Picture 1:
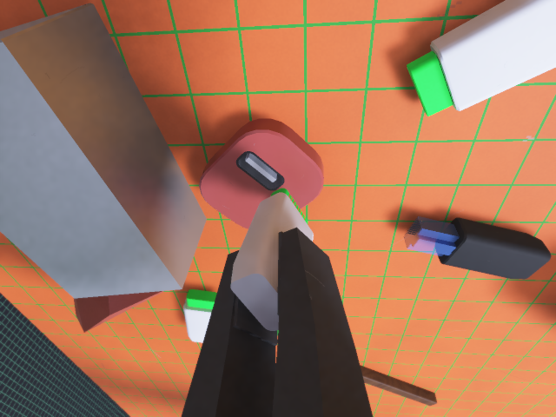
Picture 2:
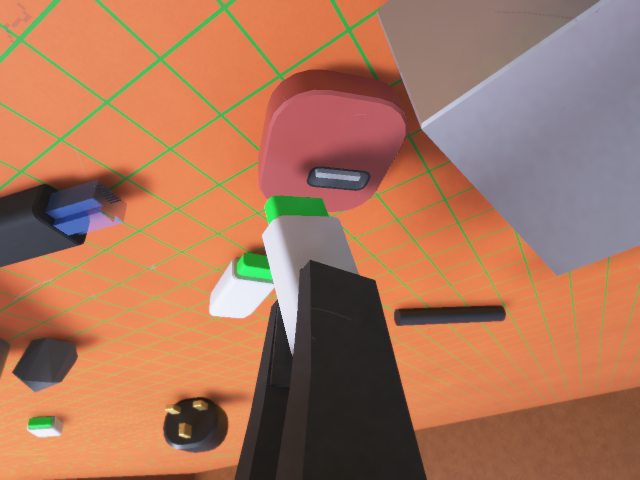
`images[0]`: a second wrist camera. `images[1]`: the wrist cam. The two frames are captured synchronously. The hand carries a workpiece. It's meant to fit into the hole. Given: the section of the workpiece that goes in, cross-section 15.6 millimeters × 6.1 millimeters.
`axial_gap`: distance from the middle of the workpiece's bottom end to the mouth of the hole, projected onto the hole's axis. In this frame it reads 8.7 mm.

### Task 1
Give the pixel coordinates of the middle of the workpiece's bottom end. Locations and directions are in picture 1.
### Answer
(289, 208)
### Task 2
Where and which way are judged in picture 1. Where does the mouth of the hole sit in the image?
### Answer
(260, 171)
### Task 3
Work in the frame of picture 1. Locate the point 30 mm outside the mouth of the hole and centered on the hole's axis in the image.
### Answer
(247, 237)
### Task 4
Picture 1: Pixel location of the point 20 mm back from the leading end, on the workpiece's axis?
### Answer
(280, 244)
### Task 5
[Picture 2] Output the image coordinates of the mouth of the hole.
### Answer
(338, 179)
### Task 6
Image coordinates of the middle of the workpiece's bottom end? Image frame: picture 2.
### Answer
(294, 202)
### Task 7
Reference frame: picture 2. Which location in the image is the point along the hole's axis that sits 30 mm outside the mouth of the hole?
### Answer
(357, 274)
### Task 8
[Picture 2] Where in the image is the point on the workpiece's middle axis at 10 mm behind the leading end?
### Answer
(304, 236)
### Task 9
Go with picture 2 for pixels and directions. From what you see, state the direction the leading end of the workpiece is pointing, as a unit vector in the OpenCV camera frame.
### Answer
[-0.28, -0.87, 0.41]
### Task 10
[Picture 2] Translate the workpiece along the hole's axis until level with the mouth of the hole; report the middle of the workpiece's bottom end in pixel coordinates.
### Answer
(291, 177)
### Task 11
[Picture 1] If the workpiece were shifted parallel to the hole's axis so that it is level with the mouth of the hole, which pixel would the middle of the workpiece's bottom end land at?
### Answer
(291, 192)
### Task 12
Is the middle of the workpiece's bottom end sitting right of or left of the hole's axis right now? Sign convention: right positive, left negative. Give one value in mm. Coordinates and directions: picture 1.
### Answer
11.2
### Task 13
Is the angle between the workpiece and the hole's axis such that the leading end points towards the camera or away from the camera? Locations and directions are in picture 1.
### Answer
away
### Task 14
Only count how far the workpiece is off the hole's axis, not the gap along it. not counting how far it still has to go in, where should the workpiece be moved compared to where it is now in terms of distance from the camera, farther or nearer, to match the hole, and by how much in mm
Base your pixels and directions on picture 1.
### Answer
nearer, 6.7 mm
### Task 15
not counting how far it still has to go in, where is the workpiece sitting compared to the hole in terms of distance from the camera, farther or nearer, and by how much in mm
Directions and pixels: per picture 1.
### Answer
farther, 6.7 mm
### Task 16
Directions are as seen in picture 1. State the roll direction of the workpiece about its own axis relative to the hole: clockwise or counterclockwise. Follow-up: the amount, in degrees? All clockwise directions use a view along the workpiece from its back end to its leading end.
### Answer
12° clockwise
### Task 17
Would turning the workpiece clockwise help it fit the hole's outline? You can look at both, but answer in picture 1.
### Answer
No.
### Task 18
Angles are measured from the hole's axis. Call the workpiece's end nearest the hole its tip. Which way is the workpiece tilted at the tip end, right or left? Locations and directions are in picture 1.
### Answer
Right
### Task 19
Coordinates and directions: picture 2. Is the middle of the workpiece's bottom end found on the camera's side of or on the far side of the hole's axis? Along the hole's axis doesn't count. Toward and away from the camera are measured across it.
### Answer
camera's side
